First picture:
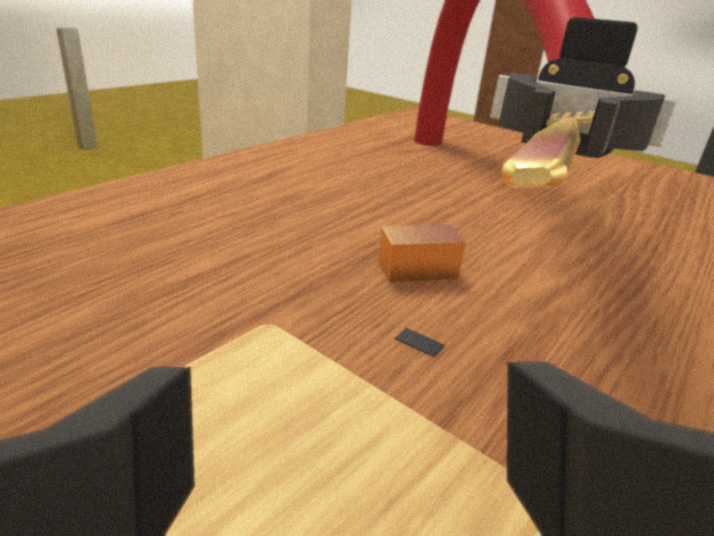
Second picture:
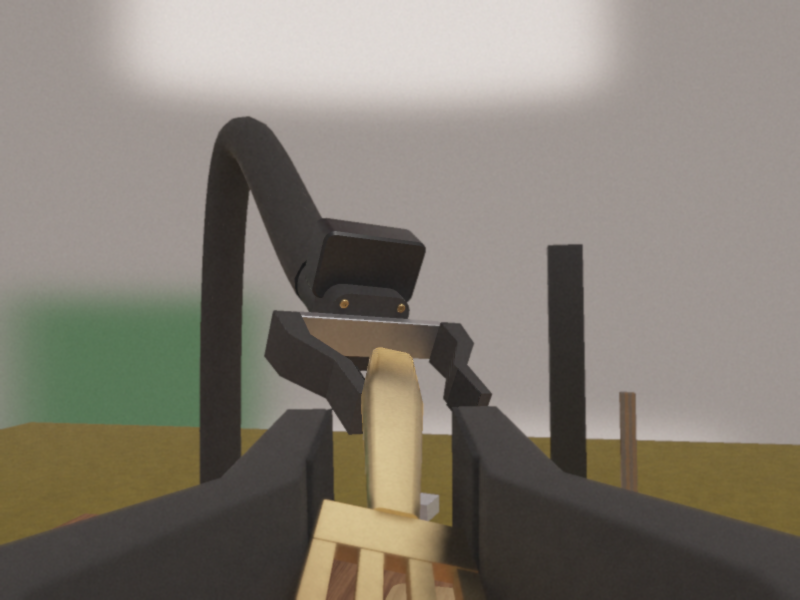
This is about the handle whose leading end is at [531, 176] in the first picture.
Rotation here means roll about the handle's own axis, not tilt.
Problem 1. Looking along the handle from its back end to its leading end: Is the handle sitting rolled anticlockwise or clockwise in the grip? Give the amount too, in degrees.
Clockwise, 13°
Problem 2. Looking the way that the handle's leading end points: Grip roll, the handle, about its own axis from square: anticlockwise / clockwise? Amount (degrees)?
Clockwise, 13°
